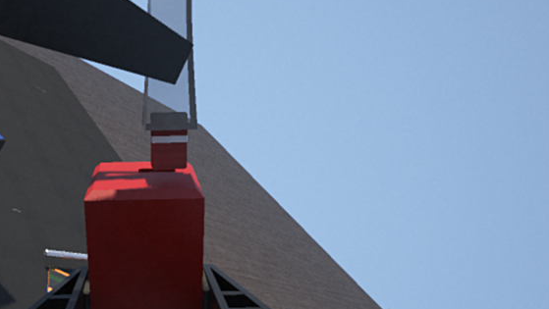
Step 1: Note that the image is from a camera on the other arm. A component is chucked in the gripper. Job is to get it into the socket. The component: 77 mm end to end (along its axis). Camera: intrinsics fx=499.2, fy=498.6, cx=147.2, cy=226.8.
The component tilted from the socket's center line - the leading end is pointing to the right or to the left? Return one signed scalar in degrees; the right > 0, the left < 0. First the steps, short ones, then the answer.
Leading end at (168, 168)
30 mm back along its center line: (169, 31)
If it were straight, that would be at (168, 31)
The difference has a component of 0.6 px to the right
At about 4.68 px/mm, that's 0.6 / 4.68 = 0.1 mm
Its back end leans asin(0.1 / 30) = 0° that way
Answer: 0
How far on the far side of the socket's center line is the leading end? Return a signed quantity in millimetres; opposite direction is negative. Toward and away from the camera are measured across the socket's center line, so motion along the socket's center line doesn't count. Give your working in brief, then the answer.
Leading end at (168, 168), socket at (157, 170)
Gap along the axis ≈ 2.4 mm
Pushed straight in, it lands at (168, 177)
Its miss has a component of 7.8 px nearer to the camera
Scale that way ≈ 1.03 px/mm
Offset = 7.8 / 1.03 = 7.6 mm
Answer: -7.6
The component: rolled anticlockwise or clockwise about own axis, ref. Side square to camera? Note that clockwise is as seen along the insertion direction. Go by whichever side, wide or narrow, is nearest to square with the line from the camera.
anticlockwise
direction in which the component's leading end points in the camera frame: [0.01, 0.94, 0.35]
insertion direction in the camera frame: [0.02, 0.94, 0.35]
